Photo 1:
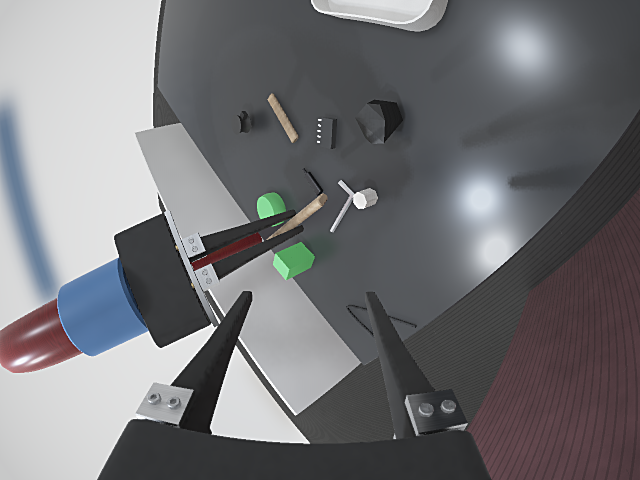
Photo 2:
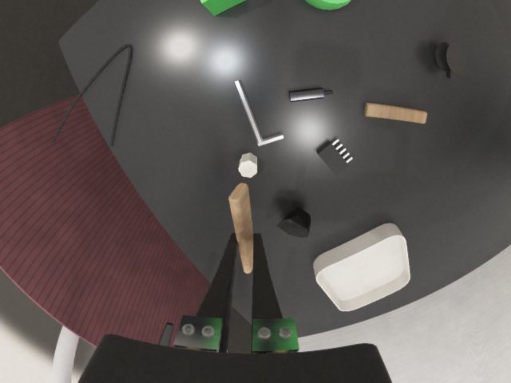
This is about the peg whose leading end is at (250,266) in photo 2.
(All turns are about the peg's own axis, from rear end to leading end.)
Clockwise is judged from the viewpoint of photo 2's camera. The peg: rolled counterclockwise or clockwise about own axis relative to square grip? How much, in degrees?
24° clockwise
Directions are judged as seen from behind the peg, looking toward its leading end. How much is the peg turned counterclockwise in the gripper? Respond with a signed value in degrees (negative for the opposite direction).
-24
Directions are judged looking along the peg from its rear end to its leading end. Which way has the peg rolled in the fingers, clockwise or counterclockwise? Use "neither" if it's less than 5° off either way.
Clockwise
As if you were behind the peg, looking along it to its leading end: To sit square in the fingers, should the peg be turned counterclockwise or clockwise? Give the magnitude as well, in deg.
24° counterclockwise
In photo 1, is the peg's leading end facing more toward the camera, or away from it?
Toward
